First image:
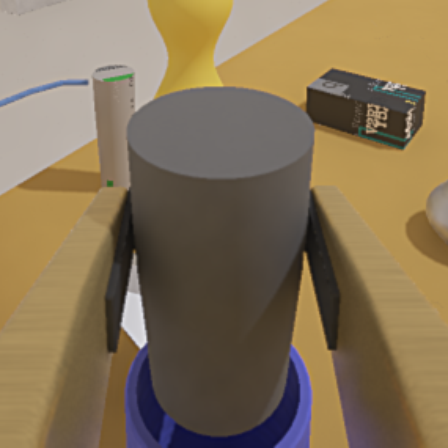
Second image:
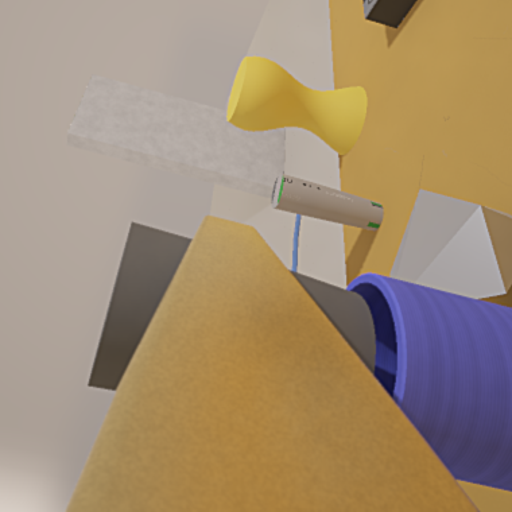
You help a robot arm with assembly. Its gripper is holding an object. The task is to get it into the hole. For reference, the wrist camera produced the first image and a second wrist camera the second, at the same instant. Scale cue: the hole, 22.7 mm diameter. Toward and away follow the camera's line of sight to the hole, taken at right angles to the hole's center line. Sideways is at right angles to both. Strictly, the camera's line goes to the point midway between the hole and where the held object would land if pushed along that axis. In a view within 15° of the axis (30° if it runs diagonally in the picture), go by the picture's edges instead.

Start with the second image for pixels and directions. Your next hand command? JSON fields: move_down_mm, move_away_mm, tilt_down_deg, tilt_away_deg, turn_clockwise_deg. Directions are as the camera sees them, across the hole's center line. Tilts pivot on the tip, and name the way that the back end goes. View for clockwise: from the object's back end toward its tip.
{"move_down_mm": 0.1, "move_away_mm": 0.0, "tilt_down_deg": 0, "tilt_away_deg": 0, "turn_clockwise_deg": 0}
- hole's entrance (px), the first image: (218,381)
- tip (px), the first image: (219,369)
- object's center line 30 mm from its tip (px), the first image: (220,176)
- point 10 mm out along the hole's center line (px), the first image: (218,322)
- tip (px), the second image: (345,354)
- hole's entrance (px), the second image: (358,357)
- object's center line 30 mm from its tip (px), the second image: (157,309)
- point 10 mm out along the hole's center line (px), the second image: (297,343)
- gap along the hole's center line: 2.1 mm
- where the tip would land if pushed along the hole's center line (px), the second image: (358,357)
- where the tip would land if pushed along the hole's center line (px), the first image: (218,381)
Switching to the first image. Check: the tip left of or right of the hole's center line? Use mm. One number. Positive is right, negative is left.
+0.1
